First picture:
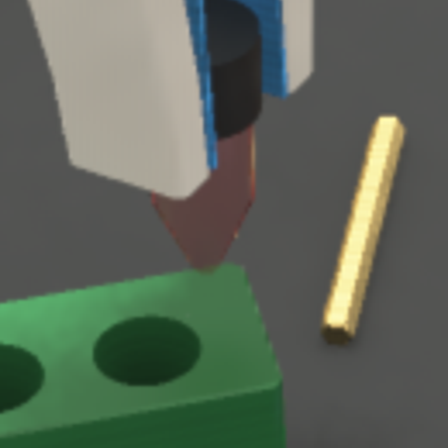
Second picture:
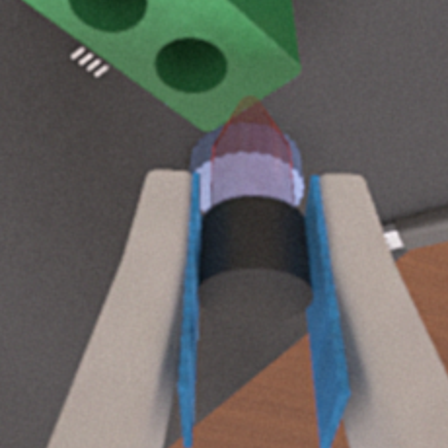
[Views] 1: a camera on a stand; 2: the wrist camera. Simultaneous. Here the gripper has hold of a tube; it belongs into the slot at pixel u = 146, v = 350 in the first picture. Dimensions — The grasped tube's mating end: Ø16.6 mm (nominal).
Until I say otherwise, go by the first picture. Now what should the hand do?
Shift the tube 10.6 mm left and 9.5 mm toward the camera. Then guide it straight in.
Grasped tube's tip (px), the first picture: (205, 266)
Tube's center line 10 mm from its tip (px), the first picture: (203, 218)
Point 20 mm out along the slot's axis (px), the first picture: (137, 253)
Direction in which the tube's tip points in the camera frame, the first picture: [0.05, 0.81, 0.58]
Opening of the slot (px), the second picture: (191, 66)
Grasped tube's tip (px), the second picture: (249, 101)
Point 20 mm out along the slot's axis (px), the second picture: (186, 126)
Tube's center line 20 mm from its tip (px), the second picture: (251, 171)
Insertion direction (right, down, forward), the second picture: [0.04, -0.66, 0.75]
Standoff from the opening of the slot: 8.7 mm
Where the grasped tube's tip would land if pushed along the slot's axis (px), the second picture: (249, 77)
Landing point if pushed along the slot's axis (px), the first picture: (208, 307)
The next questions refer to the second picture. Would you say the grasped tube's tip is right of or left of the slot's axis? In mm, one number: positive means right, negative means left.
+14.0
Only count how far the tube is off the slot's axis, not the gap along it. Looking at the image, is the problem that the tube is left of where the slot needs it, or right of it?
It's right of it.
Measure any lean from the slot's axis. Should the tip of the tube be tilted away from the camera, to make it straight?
Yes
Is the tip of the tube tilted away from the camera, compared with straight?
No
